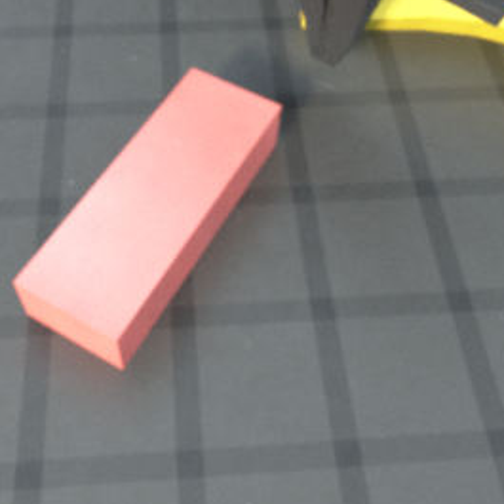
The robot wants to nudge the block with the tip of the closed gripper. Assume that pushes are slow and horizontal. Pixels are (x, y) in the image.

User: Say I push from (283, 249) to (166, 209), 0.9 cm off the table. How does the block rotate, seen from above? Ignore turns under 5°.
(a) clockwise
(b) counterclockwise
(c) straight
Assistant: c

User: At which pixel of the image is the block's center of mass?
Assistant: (161, 204)

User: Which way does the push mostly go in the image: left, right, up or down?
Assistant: left
